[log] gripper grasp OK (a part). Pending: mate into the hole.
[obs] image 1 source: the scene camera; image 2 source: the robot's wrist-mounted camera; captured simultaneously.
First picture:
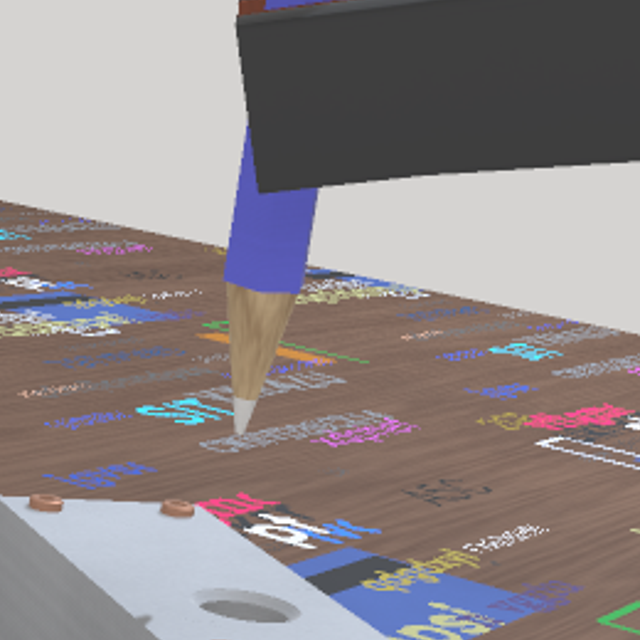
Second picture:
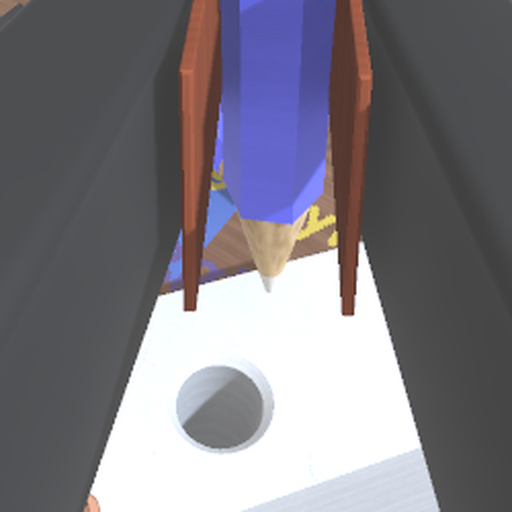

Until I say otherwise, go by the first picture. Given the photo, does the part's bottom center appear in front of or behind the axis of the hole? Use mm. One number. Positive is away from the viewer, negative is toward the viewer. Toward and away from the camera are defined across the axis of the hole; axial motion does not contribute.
3.3
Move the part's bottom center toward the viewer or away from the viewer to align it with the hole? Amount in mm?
3.3 mm toward
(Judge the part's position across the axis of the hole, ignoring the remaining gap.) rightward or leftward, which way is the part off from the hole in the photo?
leftward
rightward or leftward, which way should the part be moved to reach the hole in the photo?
rightward
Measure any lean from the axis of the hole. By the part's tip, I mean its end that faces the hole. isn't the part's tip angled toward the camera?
no
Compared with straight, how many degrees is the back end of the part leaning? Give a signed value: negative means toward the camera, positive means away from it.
-7°
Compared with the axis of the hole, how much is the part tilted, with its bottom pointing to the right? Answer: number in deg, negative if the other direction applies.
-1
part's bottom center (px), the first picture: (239, 433)
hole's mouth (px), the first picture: (245, 605)
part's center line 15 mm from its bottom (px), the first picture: (258, 315)
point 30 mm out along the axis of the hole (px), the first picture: (281, 364)
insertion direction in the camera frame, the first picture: [-0.13, 0.98, 0.17]
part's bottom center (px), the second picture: (269, 289)
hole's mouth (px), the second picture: (220, 401)
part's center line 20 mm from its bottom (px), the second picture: (272, 181)
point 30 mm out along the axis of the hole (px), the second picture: (249, 265)
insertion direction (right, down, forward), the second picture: [-0.14, 0.73, 0.67]
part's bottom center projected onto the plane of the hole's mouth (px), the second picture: (248, 376)
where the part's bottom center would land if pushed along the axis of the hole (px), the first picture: (215, 593)
